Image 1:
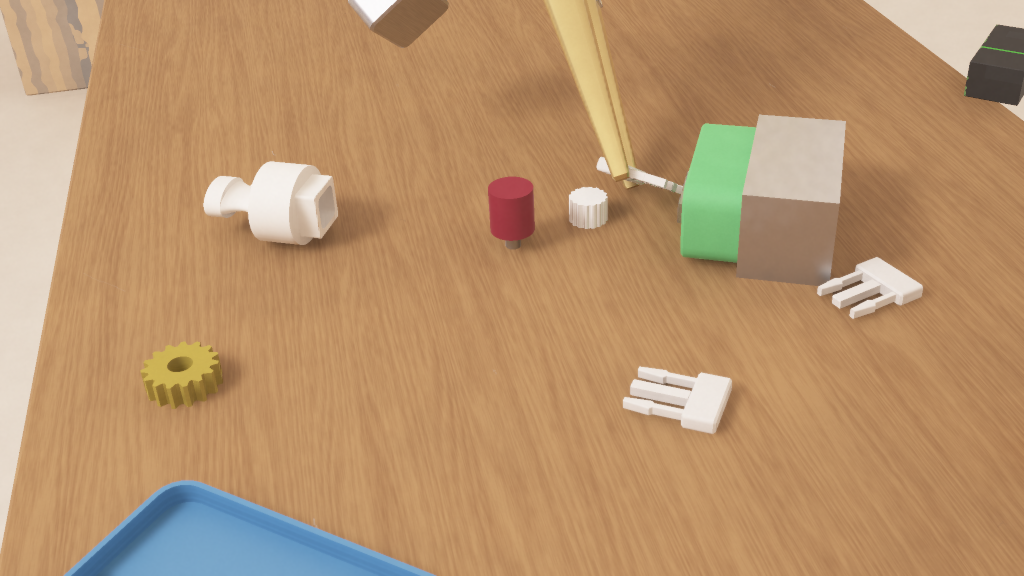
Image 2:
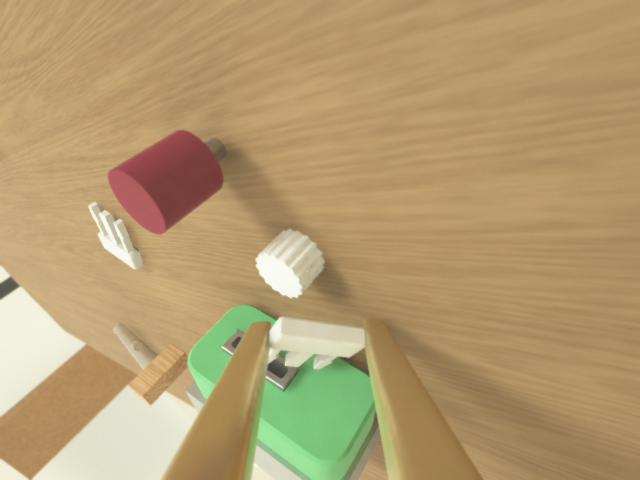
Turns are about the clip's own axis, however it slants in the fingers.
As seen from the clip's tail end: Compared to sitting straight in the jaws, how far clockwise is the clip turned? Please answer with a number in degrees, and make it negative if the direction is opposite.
+2

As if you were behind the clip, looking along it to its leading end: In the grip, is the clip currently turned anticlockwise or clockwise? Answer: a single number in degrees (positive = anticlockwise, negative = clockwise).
-2

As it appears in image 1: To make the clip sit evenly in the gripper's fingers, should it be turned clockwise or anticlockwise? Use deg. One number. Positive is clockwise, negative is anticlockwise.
+2
